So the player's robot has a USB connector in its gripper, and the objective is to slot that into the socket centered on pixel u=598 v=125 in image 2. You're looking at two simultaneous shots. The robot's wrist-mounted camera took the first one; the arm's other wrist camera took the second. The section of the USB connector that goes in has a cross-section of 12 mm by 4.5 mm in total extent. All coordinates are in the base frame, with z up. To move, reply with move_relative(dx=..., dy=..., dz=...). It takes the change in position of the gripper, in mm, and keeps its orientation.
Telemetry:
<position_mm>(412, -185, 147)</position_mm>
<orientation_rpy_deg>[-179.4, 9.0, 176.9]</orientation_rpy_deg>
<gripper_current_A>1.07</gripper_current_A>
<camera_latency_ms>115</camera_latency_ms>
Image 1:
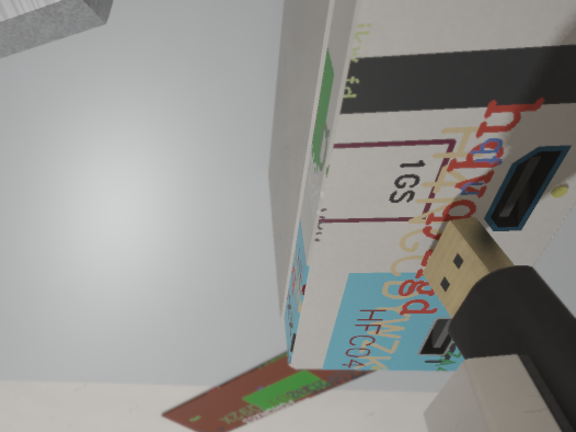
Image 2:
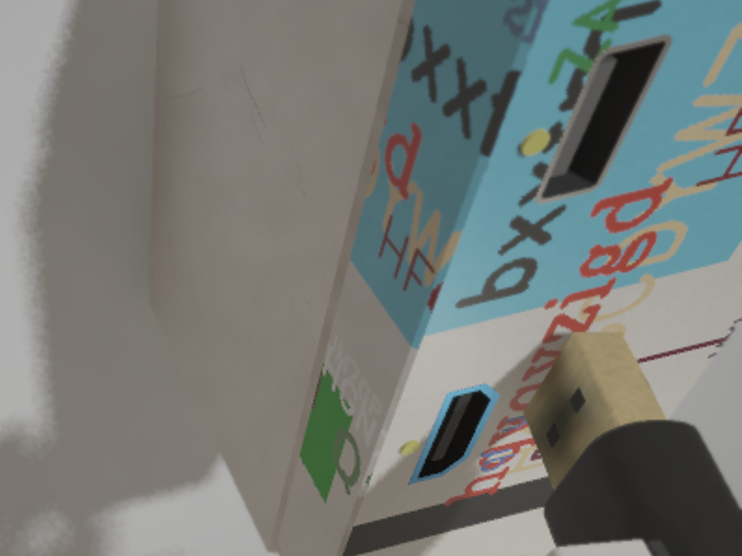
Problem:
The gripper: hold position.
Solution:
move_relative(dx=0, dy=0, dz=0)
